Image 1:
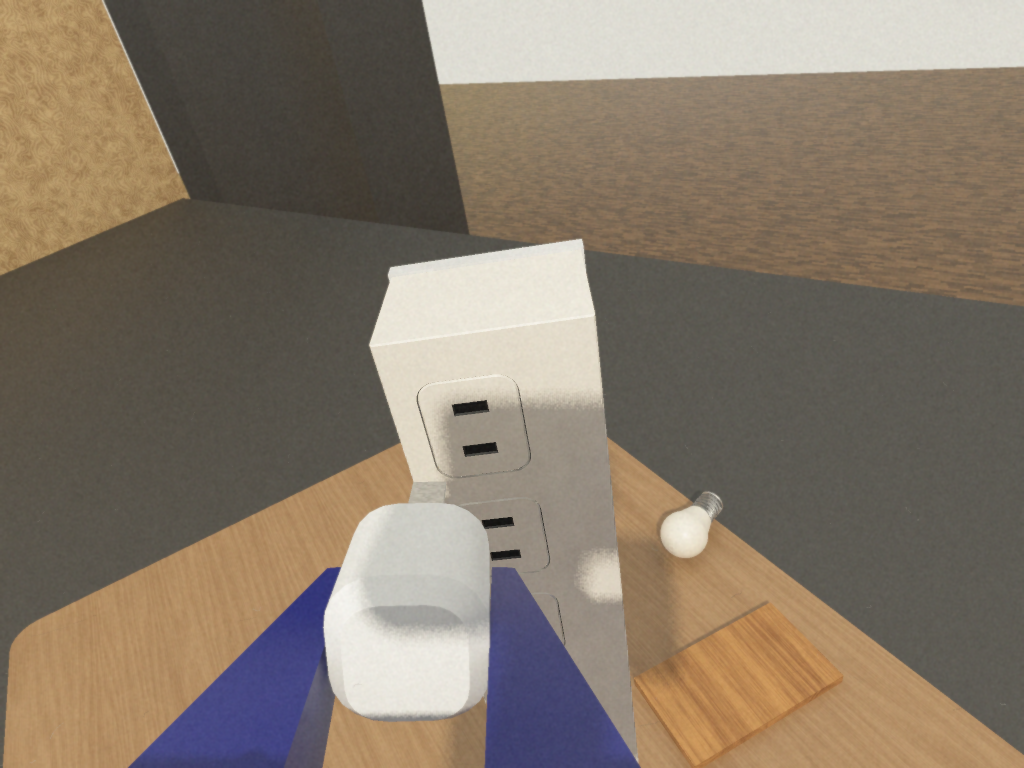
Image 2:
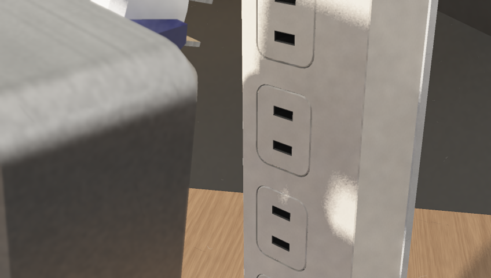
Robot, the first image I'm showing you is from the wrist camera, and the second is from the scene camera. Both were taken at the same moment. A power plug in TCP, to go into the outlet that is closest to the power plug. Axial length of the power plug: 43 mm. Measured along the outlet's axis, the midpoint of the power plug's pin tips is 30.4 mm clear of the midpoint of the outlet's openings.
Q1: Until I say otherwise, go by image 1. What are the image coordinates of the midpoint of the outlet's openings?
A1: [475, 429]

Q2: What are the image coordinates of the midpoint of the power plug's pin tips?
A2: [431, 513]

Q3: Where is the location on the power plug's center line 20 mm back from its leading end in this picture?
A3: [421, 571]

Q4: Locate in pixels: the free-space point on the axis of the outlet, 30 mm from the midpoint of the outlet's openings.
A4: [469, 522]

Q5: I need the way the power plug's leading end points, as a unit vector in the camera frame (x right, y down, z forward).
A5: [-0.03, -0.30, 0.95]

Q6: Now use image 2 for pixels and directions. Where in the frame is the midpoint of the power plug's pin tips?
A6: [199, 19]

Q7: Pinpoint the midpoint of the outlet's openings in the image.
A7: [284, 18]

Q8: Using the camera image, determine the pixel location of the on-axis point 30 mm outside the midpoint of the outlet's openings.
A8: [217, 38]

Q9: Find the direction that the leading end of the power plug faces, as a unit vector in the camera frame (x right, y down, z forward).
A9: [0.60, -0.05, 0.80]

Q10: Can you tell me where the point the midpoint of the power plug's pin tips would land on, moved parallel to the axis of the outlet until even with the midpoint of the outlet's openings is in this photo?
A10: [268, 1]

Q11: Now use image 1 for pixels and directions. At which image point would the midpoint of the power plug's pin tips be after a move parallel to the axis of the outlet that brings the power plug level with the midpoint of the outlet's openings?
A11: [443, 419]

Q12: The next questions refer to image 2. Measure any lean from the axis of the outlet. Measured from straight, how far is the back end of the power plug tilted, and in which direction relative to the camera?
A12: 10°, toward the camera

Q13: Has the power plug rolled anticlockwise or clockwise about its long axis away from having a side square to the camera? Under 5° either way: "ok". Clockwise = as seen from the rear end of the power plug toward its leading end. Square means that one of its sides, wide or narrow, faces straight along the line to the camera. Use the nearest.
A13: Clockwise

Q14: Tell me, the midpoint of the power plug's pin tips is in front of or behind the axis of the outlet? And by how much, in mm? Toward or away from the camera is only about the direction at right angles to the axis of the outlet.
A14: Behind, 5.0 mm

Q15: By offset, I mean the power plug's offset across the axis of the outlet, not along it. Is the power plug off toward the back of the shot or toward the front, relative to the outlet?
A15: Toward the back

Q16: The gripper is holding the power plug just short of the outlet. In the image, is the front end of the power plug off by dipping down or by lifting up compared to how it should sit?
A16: down

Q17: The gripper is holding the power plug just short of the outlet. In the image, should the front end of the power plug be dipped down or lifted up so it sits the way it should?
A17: up

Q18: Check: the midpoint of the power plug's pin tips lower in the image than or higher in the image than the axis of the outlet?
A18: Higher

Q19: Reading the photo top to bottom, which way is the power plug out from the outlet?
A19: Toward the top

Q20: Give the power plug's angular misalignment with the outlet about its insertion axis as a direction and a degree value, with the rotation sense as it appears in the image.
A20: clockwise 9 deg

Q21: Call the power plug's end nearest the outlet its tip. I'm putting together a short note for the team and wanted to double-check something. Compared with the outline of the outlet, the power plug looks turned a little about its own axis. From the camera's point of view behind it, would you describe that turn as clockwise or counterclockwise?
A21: Clockwise

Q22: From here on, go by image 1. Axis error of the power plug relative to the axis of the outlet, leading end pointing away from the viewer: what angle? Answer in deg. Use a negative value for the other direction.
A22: +17
